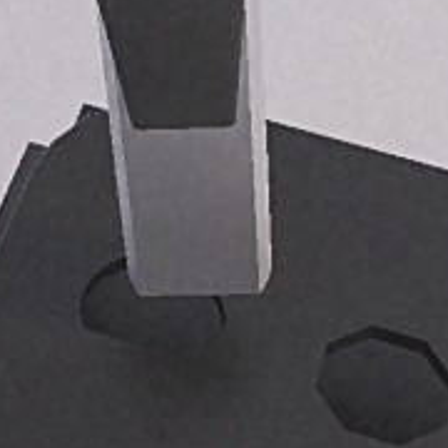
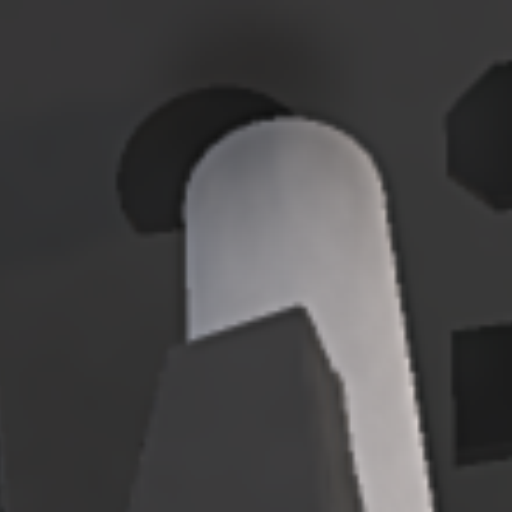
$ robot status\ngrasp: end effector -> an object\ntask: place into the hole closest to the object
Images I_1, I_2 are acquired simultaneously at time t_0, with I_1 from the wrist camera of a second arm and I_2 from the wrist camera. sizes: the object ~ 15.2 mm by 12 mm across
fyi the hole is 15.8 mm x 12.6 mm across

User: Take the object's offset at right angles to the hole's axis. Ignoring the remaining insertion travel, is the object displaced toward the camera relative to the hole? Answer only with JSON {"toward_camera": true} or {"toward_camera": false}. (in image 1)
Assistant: {"toward_camera": false}
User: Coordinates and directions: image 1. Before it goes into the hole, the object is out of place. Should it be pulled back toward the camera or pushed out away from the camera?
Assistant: Pulled back
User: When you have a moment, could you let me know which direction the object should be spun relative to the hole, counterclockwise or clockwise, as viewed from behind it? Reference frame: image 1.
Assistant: Clockwise
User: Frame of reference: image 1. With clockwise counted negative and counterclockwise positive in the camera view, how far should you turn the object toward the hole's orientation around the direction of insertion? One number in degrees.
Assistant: -17°
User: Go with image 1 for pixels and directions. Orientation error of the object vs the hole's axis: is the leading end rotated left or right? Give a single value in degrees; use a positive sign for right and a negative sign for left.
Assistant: 7
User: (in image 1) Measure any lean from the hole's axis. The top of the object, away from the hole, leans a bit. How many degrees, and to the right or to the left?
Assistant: 7° to the left
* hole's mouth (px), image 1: (152, 312)
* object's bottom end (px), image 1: (198, 260)
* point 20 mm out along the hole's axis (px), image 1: (163, 199)
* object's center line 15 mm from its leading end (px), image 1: (191, 173)
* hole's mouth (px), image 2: (216, 174)
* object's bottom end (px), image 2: (284, 204)
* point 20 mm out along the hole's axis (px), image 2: (253, 304)
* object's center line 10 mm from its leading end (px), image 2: (291, 276)
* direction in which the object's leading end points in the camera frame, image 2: [-0.15, -0.42, 0.90]
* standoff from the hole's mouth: 9.2 mm
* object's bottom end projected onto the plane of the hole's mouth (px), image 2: (265, 148)
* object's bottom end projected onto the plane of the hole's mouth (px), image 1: (192, 310)
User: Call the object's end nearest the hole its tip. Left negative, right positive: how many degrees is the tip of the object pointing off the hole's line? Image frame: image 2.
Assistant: 7°
